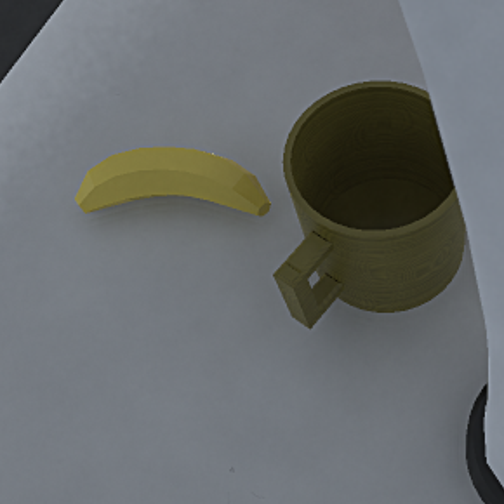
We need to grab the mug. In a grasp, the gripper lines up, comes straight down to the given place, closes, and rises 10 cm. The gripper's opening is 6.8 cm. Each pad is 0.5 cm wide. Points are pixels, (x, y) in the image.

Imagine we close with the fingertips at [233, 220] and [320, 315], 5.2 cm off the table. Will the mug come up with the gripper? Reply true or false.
true
